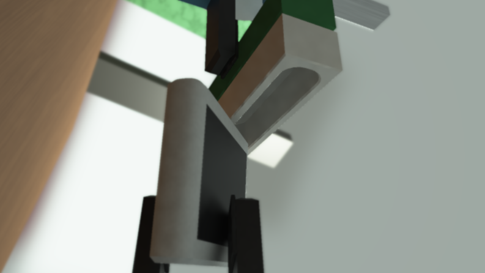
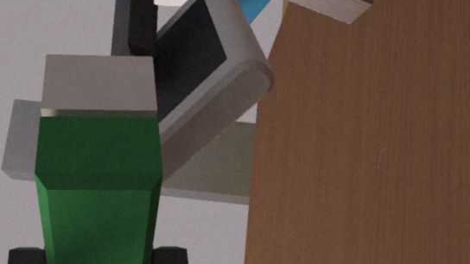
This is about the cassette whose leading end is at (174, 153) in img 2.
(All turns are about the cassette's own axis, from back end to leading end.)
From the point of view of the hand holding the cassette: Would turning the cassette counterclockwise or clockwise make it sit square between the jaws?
Clockwise

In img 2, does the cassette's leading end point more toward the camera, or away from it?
Toward

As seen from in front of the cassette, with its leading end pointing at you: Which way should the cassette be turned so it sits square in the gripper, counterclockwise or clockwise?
Counterclockwise
